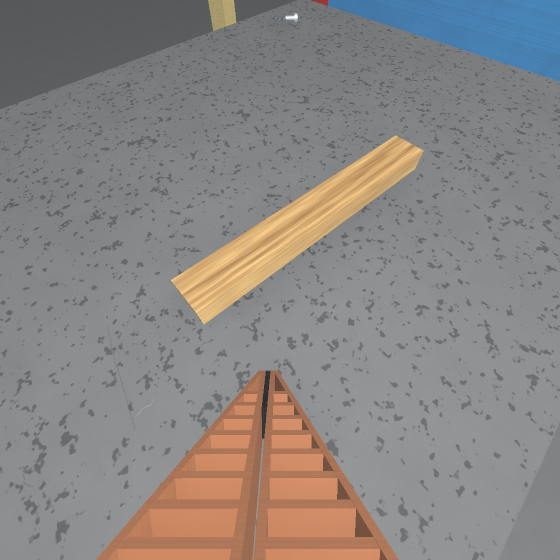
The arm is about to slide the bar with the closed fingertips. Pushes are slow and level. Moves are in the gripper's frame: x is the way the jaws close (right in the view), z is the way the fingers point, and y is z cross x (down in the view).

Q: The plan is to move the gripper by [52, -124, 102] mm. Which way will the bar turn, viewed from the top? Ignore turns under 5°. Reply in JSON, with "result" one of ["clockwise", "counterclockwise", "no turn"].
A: {"result": "no turn"}

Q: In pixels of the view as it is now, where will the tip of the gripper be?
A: [328, 197]
